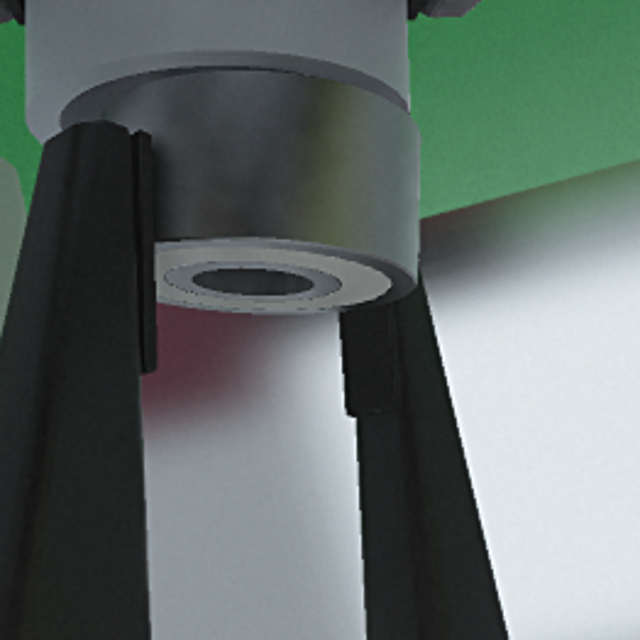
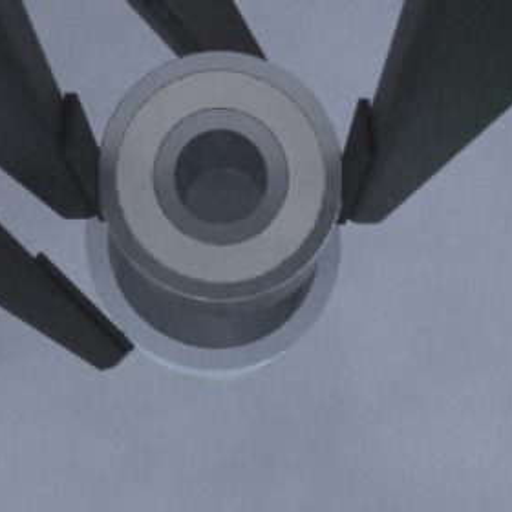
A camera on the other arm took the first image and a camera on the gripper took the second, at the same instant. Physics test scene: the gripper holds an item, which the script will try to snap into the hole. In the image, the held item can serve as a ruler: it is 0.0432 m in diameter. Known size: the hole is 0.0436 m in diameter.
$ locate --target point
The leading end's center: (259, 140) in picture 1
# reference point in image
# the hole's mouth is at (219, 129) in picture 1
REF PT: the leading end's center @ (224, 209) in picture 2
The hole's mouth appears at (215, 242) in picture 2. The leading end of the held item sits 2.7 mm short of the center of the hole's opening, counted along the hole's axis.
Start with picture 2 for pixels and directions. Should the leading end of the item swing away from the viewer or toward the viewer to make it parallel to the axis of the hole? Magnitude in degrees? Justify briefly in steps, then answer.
Leading end at (224, 209)
10 mm back along its center line: (222, 194)
If it were straight, that would be at (226, 193)
The difference has a component of 1.4 px toward the viewer
At about 5.36 px/mm, that's 1.4 / 5.36 = 0.3 mm
Its rear end leans asin(0.3 / 10) = 2° that way, so its leading end points away from the viewer
=> Toward, 2°
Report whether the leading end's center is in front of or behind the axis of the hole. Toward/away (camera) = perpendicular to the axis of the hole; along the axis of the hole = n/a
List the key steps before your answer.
Picture 2: leading end at (224, 209), hole at (215, 242)
Picture 1: leading end at (259, 140), hole at (219, 129)
Let g be the gap along the axis, d the offset away from picture 2's camera, and s the offset to the right in picture 2
s ≈ 1.0 mm
In picture 2 it looks 6.6 mm out along the axis: 0.25 g + 0.97 d - 0.01 s = 6.6
In picture 1 it looks 1.5 mm out along the axis: 0.94 g - 0.21 d + 0.26 s = 1.5
Solving: g = 2.7 mm, d = 6.1 mm
=> Behind
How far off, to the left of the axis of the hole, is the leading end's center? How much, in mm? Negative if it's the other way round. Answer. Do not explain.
-1.0
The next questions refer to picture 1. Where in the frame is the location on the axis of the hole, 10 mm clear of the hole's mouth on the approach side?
(220, 199)
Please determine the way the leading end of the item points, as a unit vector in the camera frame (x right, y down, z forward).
[0.04, -0.99, 0.14]
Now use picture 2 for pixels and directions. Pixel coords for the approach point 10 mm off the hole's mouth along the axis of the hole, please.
(216, 229)
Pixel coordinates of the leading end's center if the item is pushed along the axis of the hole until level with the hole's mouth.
(224, 213)
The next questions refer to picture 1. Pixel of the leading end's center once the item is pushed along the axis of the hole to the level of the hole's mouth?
(259, 121)
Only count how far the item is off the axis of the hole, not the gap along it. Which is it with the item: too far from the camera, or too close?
Too close to the camera, 3.0 mm.
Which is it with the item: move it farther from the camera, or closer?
Move it farther from the camera, 3.0 mm.
